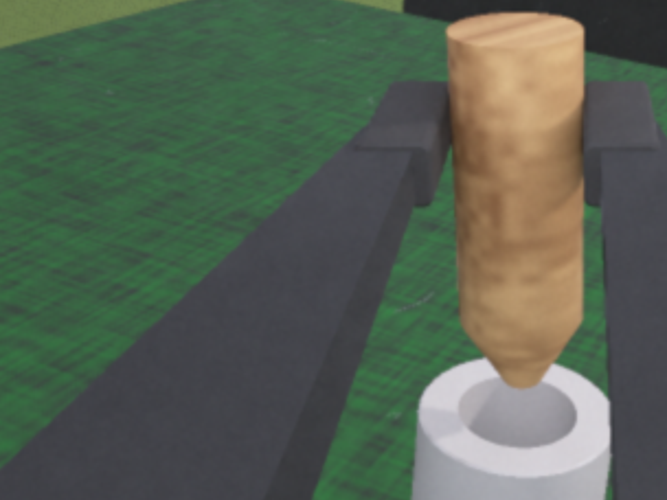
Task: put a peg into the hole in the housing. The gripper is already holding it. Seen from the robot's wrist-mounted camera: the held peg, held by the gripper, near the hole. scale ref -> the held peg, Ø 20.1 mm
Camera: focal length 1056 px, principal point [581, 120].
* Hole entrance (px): [517, 410]
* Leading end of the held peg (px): [522, 377]
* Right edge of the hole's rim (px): [577, 416]
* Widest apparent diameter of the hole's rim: 120 px
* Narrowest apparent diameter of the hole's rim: 71 px
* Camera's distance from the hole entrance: 18.7 cm
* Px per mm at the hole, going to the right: 5.9
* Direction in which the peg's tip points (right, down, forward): [0.00, 0.94, 0.34]
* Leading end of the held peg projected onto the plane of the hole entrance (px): [518, 417]
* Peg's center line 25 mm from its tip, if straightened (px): [537, 242]

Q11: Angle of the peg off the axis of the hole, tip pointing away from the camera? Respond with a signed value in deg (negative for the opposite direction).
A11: 0

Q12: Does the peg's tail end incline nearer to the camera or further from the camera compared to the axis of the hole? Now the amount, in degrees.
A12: 0°

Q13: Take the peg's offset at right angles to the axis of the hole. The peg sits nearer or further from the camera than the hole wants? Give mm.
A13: Nearer, 2.0 mm.

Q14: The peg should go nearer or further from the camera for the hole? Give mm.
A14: Further, 2.0 mm.

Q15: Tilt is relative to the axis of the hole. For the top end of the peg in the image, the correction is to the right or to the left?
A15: right

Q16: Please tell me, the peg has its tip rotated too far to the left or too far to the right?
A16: Too far to the right.
